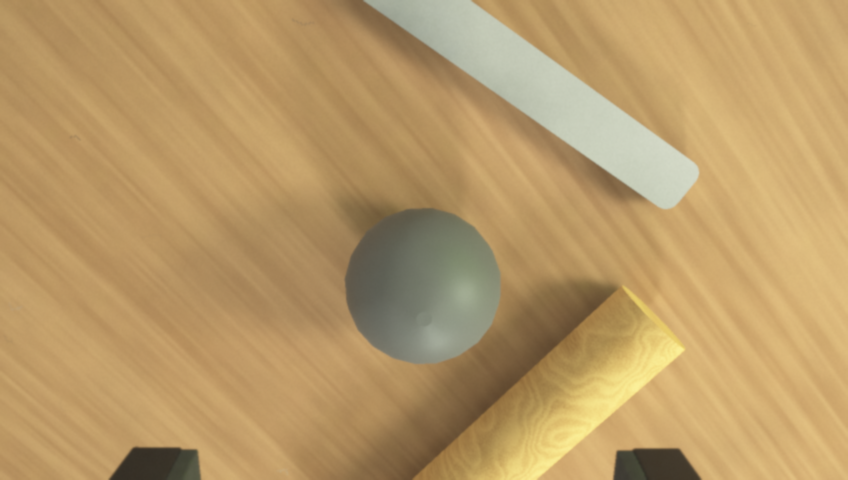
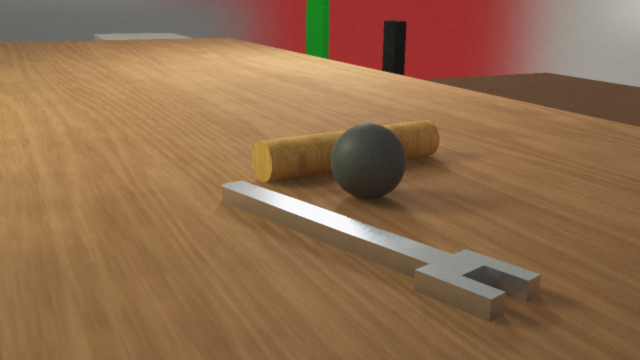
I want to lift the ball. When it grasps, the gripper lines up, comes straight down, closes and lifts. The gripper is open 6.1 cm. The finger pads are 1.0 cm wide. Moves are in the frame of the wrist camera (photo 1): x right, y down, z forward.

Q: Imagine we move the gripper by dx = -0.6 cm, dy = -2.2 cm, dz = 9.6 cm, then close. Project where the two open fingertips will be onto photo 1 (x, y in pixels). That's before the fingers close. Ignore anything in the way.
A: [289, 284] and [500, 285]

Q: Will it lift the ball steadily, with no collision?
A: No

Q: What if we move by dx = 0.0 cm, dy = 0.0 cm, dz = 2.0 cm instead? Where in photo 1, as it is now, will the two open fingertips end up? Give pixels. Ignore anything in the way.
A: [238, 436] and [581, 437]

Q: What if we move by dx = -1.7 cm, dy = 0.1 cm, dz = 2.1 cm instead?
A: [145, 439] and [485, 440]
